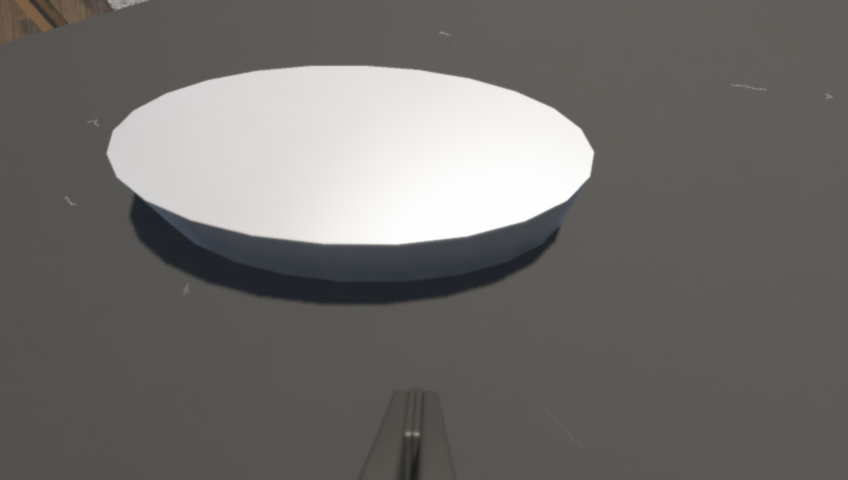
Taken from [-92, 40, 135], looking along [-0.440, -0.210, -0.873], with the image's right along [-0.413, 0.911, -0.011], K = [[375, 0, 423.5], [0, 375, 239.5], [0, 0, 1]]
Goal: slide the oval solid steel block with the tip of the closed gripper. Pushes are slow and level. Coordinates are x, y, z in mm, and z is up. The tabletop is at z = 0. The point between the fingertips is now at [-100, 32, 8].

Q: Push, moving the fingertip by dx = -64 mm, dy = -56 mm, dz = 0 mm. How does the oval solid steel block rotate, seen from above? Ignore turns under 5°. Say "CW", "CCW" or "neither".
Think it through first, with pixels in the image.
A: The push goes from [415, 407] to [359, 195].
In the image, it goes mostly up.
The center of mass is at [353, 168]. Projected to the push's height, it's at [356, 179].
The push's line passes through the center of mass.
Pushing up, through the center of mass, slides it with almost no turn.
Answer: neither

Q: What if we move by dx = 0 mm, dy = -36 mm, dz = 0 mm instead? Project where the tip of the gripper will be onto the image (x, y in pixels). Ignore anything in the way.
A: [317, 358]
